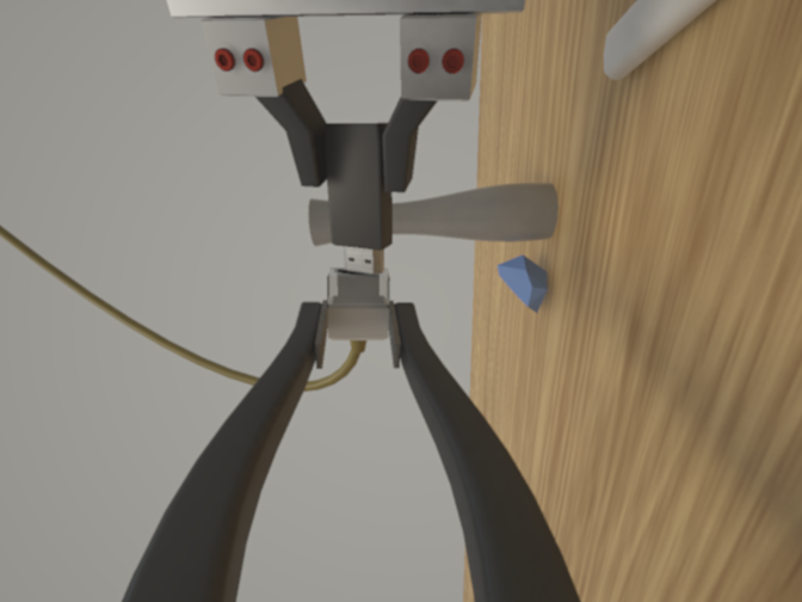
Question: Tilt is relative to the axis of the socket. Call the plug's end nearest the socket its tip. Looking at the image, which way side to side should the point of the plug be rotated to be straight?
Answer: Left
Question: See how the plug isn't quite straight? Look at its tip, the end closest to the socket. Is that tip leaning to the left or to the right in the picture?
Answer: Right
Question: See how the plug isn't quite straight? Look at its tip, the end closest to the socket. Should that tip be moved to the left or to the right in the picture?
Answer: Left
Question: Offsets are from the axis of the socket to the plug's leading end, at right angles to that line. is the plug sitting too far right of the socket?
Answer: yes
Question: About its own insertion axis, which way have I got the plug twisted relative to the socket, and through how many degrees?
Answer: Clockwise, through 28 degrees.
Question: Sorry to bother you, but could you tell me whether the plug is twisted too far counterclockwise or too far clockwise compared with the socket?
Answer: Clockwise
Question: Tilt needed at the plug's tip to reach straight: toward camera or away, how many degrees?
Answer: Toward, 4°
